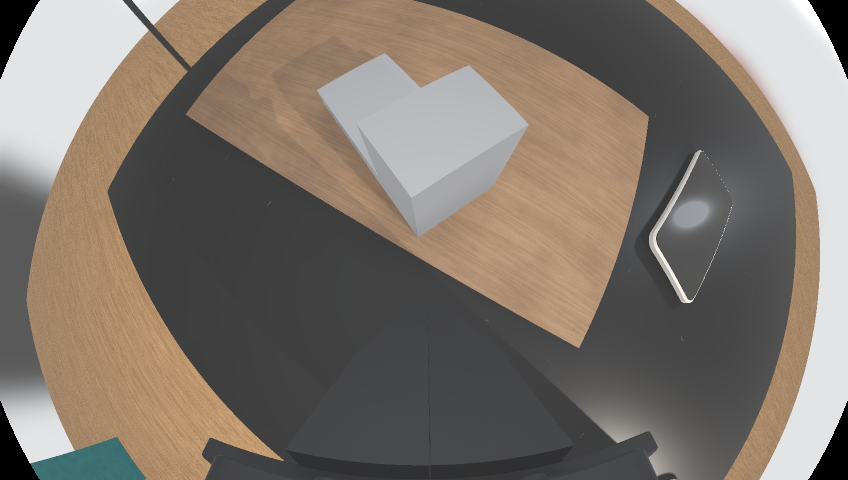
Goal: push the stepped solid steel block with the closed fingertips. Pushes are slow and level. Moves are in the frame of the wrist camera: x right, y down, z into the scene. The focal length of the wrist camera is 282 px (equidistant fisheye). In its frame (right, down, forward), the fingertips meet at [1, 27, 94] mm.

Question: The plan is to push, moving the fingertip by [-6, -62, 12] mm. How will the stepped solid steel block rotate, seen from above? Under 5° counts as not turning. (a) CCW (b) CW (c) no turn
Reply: c
